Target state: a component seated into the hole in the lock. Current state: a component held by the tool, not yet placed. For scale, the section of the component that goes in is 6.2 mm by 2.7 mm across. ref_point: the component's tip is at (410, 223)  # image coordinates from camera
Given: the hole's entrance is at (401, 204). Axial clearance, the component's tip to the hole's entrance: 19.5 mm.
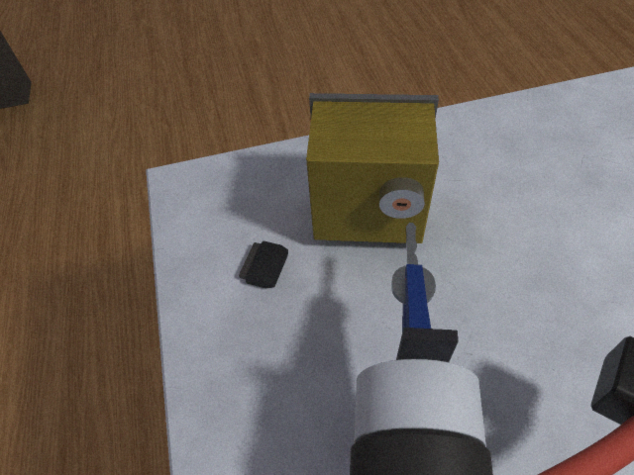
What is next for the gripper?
Move the component 5.3 mm left and 4.7 mm away from the camera. Then guide it straight in.
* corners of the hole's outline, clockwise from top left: (396, 202), (407, 203), (406, 206), (396, 205)
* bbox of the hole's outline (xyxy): [396, 202, 407, 206]
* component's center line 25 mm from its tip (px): (412, 257)
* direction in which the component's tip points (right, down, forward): [0.07, -0.81, 0.59]
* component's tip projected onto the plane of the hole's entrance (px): (409, 199)
